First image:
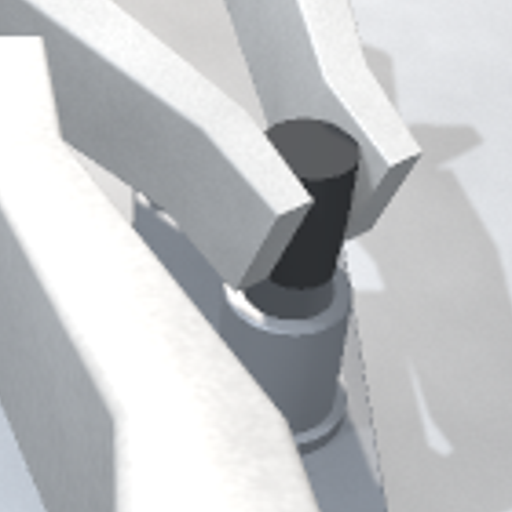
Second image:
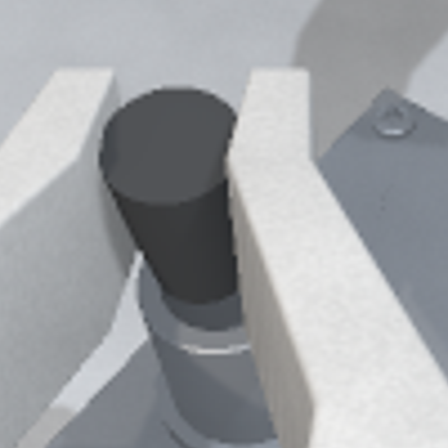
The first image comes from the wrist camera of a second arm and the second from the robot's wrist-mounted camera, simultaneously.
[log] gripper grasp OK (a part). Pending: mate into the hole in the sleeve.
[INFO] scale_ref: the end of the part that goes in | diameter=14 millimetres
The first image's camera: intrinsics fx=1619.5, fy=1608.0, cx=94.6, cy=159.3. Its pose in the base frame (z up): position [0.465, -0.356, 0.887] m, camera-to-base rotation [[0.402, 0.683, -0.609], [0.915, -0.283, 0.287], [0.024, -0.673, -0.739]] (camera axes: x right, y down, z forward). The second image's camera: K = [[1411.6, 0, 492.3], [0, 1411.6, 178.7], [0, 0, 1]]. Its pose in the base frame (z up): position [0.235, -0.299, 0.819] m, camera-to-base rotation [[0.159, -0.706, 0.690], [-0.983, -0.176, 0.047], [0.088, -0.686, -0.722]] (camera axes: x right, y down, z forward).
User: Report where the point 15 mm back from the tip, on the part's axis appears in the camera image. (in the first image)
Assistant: (305, 188)
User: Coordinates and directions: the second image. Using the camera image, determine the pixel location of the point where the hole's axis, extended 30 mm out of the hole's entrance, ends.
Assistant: (180, 115)
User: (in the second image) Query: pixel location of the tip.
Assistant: (205, 258)
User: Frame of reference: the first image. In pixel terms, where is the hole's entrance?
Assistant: (287, 286)
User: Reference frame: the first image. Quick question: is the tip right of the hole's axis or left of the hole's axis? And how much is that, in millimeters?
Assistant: 0.9 mm right
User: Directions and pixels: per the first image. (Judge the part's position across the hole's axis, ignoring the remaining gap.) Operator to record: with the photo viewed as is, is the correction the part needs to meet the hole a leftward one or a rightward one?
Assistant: Leftward
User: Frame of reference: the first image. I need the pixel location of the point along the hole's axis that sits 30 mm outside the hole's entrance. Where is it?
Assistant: (308, 137)
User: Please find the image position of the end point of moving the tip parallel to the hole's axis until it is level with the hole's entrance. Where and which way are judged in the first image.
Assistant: (294, 282)
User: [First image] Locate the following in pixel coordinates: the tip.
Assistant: (297, 263)
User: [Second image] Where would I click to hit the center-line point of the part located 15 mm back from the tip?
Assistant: (183, 185)
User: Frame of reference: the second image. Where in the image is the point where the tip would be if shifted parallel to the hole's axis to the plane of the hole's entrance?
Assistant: (210, 277)
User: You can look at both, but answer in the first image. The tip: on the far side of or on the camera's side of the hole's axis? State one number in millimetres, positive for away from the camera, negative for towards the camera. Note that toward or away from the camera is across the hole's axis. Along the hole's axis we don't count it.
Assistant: 1.1
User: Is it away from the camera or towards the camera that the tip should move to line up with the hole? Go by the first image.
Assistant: towards
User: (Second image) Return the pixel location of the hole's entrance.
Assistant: (223, 276)
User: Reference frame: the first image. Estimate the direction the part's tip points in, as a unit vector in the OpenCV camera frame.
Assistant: [0.00, 0.79, 0.61]
